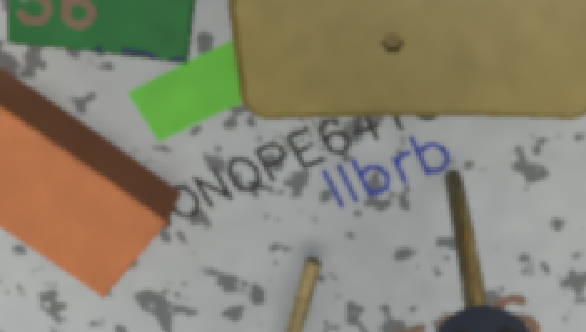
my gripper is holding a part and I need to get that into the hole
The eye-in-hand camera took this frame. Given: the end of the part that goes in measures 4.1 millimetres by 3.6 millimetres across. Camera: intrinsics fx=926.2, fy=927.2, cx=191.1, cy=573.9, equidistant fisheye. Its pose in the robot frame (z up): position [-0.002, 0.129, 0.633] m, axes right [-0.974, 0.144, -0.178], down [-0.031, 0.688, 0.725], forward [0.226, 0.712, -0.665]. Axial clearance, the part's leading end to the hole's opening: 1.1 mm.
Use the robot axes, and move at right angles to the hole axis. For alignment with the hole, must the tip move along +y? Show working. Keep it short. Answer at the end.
Move right ≈ -9.6 mm, along [-1.00, -0.08, 0.00]
Move farther from the camera ≈ -31.8 mm, along [-0.08, 1.00, 0.00]
y: -9.6 × -0.08 + -31.8 × 1.0 = -31.0 mm
Answer: No
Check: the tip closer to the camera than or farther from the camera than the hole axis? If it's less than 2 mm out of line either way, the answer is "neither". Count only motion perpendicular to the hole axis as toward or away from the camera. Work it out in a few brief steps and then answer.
Tip at (453, 176), hole at (392, 43)
Gap along the axis ≈ 1.1 mm
Pushed straight in, it lands at (453, 174)
Its miss has a component of 135.7 px farther from the camera
Scale that way ≈ 4.27 px/mm
Offset = 135.7 / 4.27 = 31.8 mm
Answer: Farther
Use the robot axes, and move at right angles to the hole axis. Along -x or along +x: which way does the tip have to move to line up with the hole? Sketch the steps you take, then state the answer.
Move right ≈ -9.6 mm, along [-1.00, -0.08, 0.00]
Move farther from the camera ≈ -31.8 mm, along [-0.08, 1.00, 0.00]
x: -9.6 × -1.0 + -31.8 × -0.08 = 12.1 mm
Answer: +x
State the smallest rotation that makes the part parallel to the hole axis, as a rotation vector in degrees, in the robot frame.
[-1, 1, 0]
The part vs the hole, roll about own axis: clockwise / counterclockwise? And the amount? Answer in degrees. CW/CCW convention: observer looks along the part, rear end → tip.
Unclear from this view: probably between 22° clockwise and 10° counterclockwise. A closer look or another angle would help.
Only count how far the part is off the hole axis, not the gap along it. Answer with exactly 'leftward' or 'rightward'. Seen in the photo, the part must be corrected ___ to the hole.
leftward
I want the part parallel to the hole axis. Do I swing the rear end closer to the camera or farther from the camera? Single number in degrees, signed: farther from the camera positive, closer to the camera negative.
+1
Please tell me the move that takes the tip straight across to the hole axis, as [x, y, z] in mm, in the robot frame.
[12.2, -30.9, 0.0]
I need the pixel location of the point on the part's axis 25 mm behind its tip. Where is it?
(461, 221)
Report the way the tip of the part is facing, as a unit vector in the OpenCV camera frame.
[0.17, -0.71, 0.68]
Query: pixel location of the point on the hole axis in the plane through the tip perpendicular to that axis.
(392, 44)
